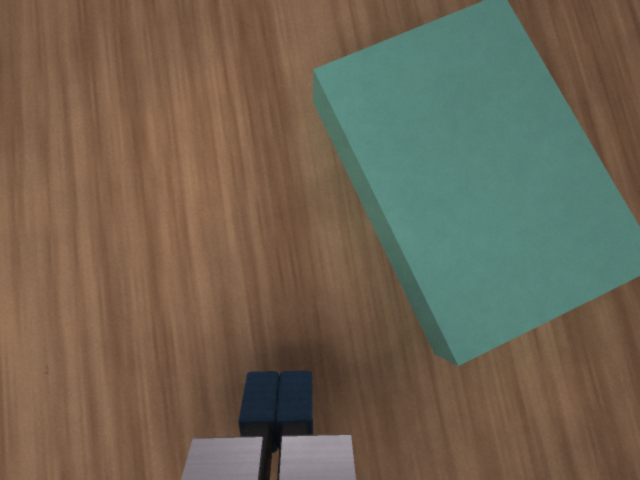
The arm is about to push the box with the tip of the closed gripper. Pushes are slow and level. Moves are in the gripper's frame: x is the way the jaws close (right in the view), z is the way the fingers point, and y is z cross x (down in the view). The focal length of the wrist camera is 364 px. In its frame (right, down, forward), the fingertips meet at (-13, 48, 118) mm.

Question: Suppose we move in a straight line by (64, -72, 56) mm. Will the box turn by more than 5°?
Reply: Yes

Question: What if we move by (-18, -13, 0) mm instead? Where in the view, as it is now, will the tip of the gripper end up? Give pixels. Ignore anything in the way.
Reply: (218, 359)
